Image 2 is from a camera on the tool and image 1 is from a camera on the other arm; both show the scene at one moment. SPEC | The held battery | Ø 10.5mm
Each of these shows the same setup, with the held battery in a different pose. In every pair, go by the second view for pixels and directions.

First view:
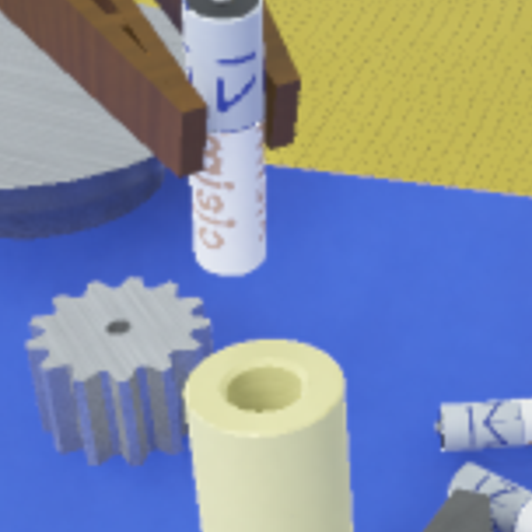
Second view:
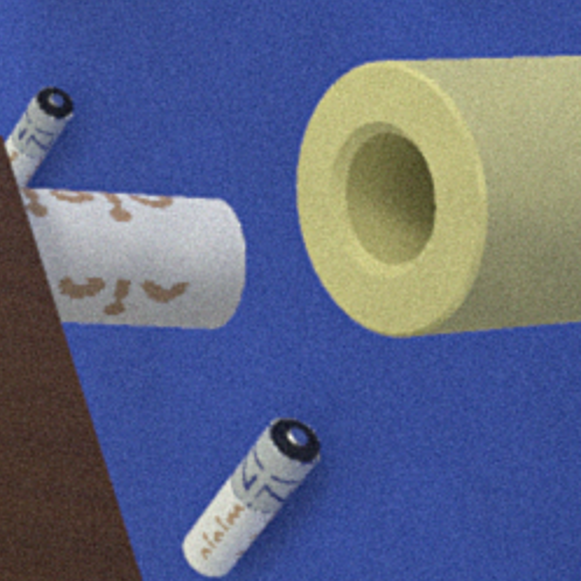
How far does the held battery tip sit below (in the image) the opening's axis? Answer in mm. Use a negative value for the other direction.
+4.6

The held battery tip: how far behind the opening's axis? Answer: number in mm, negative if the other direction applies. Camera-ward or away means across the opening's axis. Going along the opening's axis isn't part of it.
-5.2
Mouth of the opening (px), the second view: x=379, y=199
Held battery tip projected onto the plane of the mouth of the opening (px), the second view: x=426, y=249

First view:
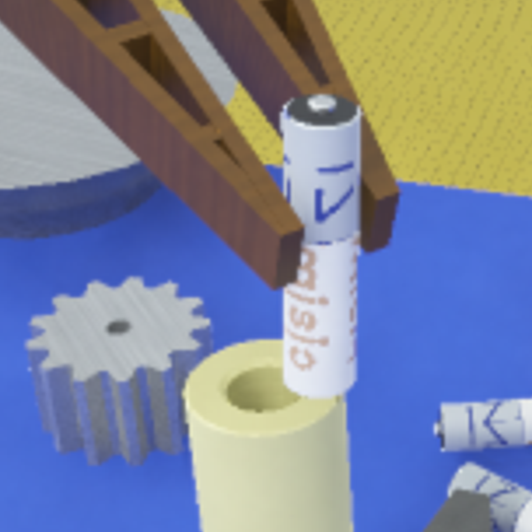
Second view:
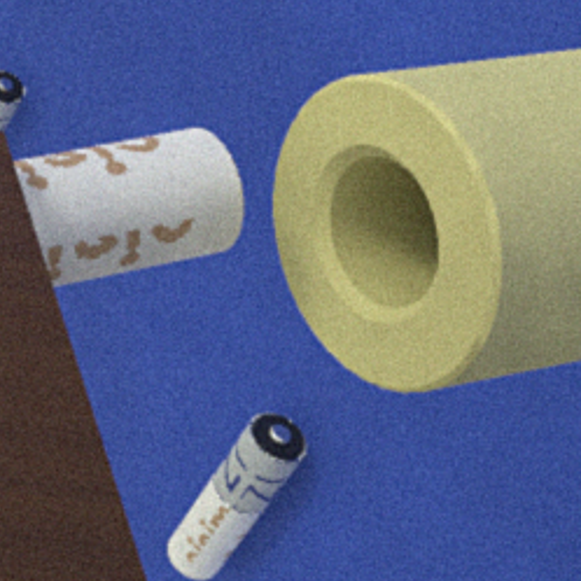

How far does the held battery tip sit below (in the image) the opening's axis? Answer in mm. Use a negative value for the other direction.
-5.4

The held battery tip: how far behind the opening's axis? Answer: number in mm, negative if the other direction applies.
+10.5
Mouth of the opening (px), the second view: x=371, y=233
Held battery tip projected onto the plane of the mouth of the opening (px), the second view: x=275, y=180

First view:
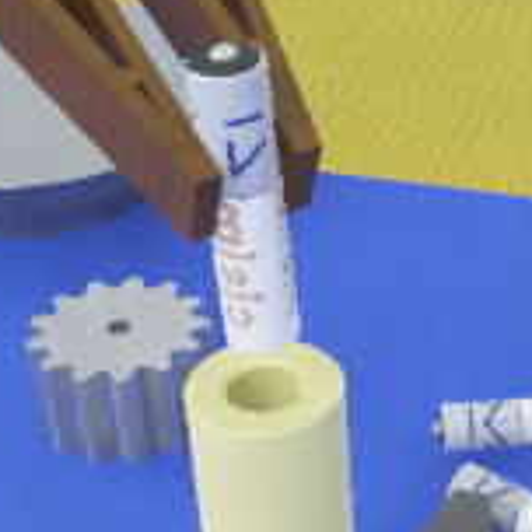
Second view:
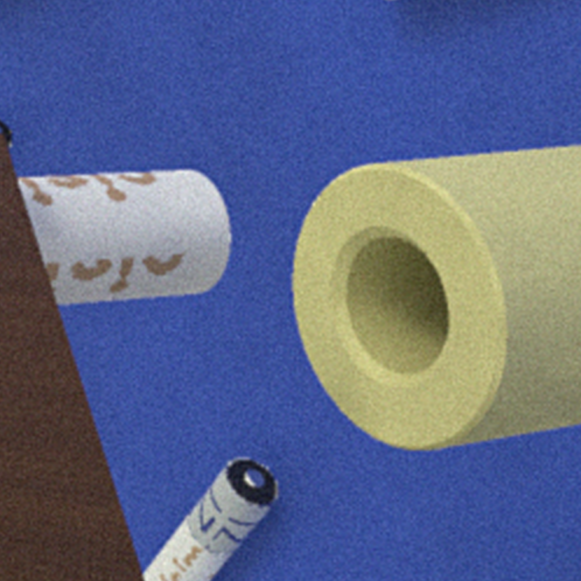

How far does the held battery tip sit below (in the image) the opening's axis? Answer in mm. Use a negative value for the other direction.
-8.2

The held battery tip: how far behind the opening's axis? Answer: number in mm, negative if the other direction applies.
+3.3
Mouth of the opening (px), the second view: x=386, y=306
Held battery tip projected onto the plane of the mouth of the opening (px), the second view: x=343, y=216

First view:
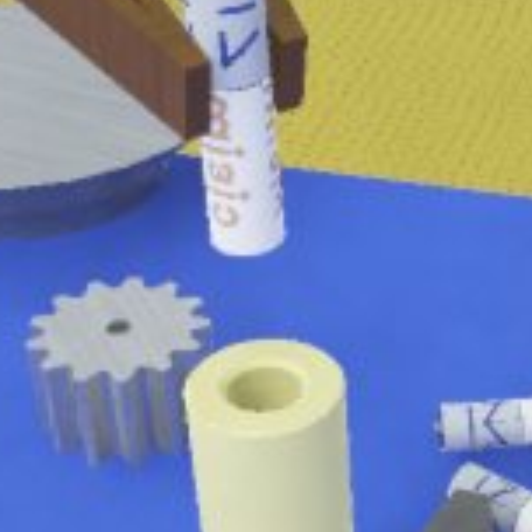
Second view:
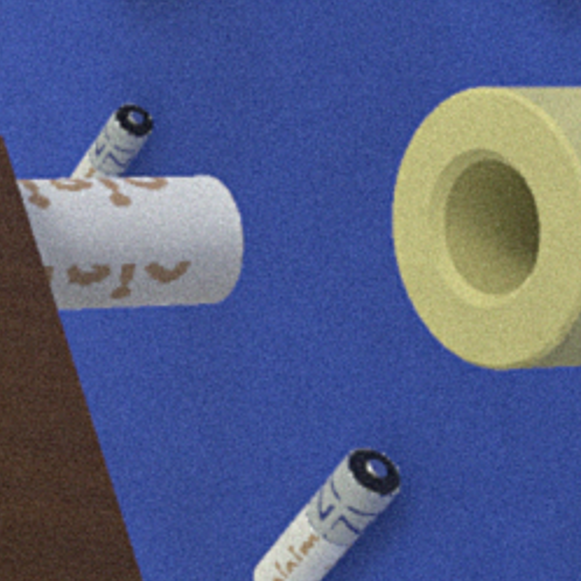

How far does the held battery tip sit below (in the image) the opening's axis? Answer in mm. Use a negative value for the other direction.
+0.5

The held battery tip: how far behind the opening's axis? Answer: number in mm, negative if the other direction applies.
-0.5
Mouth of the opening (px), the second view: x=480, y=227
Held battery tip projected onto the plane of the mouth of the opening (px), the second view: x=485, y=232
